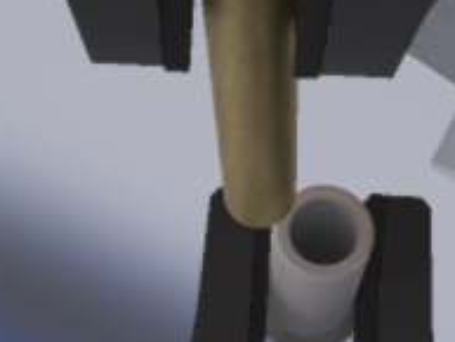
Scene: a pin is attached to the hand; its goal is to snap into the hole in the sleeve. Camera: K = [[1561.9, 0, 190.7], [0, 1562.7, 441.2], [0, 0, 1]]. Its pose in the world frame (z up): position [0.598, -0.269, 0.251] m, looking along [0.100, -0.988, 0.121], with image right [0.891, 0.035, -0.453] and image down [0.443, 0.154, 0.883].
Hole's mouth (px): [324, 231]
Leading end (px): [260, 193]
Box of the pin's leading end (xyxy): [224, 159, 296, 227]
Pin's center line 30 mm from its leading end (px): [253, 60]
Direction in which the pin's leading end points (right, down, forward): [0.06, 0.19, 0.98]
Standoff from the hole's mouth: 10.9 mm
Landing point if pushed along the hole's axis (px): [256, 229]
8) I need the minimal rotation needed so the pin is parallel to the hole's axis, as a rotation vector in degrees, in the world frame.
[-1, -1, -3]
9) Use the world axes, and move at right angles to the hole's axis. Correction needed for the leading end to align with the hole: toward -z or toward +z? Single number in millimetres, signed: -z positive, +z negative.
3.0
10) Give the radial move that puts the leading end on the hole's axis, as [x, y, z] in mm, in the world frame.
[6.4, 0.4, -3.0]
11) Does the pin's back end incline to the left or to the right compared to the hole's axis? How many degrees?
Left, 3 degrees
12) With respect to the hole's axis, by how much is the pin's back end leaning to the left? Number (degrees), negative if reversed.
3
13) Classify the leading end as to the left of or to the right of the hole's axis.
Left
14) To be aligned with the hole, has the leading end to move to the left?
No
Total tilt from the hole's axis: 3 degrees
